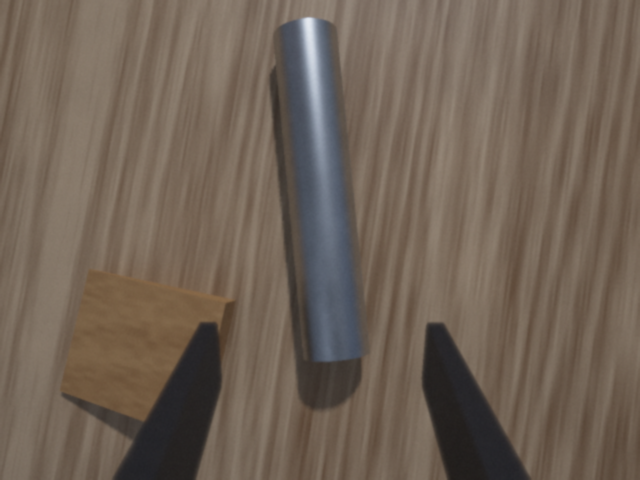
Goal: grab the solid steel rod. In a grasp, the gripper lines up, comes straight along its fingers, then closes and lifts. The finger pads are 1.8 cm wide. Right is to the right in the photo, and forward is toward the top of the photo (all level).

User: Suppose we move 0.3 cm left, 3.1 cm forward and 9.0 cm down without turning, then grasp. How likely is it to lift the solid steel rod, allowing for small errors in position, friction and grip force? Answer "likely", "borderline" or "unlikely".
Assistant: unlikely

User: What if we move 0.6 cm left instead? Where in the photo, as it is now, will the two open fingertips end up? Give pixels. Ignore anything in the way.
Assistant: (193, 351) and (397, 352)

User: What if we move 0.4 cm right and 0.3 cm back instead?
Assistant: (238, 364) and (442, 364)

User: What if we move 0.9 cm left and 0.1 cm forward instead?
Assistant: (181, 349) and (385, 350)

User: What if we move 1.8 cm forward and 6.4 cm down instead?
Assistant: (255, 273) and (387, 273)

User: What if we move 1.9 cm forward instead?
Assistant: (221, 271) and (422, 271)

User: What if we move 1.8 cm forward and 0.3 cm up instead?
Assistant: (218, 271) and (425, 272)

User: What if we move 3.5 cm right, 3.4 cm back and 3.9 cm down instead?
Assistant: (361, 446) and (518, 447)
